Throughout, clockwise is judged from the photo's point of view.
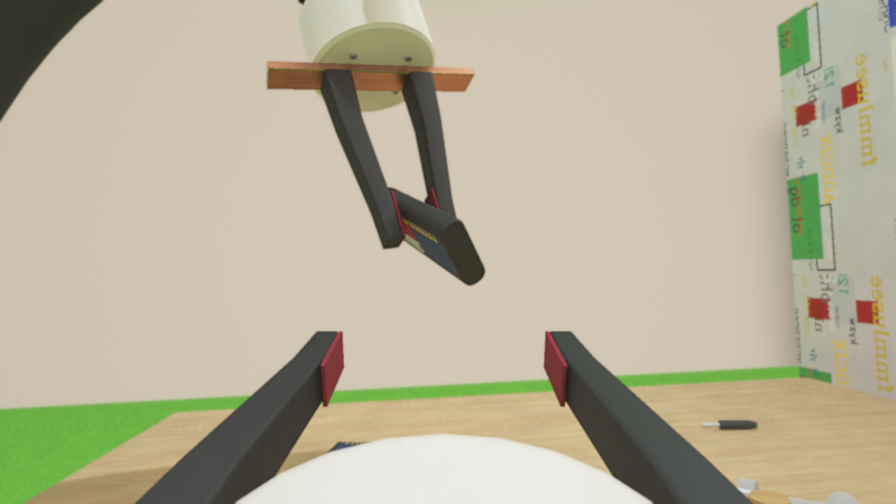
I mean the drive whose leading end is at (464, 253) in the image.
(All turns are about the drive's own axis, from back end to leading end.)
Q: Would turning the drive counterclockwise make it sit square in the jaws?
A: No
